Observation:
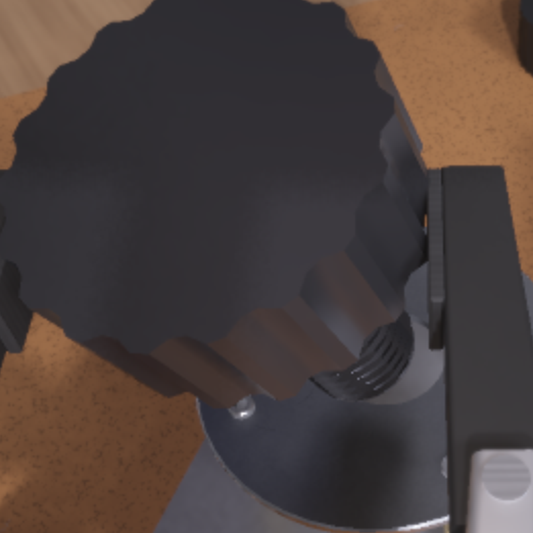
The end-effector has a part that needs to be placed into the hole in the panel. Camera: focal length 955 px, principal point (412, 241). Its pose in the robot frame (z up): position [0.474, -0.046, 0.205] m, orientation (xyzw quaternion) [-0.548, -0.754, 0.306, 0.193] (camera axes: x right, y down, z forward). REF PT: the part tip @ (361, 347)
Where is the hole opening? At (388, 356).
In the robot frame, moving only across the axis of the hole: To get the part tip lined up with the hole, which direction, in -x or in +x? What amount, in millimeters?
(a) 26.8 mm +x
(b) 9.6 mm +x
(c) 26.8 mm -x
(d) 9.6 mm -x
d
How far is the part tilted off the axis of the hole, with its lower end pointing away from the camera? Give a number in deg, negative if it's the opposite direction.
14
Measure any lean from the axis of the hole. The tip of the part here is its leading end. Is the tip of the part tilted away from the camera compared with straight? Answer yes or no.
yes
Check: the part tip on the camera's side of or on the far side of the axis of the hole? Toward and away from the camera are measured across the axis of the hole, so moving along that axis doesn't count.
camera's side
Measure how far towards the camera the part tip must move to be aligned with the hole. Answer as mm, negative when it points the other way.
-8.4
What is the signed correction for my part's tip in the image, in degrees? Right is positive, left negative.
-14°
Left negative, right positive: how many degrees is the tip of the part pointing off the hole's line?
14°
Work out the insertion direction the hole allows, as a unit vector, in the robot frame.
[0.00, 0.00, -1.00]
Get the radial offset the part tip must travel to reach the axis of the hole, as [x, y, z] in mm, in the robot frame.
[-9.6, 0.5, 0.0]
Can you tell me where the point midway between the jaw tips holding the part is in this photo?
(237, 196)
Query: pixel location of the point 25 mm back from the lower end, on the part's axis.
(311, 290)
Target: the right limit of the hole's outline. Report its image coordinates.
(444, 349)
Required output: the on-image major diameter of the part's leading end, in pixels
107
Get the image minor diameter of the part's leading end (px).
94
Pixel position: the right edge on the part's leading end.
(412, 336)
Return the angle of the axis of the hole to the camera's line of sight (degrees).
36
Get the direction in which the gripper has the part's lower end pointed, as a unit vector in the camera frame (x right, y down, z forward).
[0.25, 0.43, 0.87]
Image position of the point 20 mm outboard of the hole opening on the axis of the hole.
(381, 288)
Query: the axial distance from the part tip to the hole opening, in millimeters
15.2
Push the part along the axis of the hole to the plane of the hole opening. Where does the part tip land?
(368, 397)
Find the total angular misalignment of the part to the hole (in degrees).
20
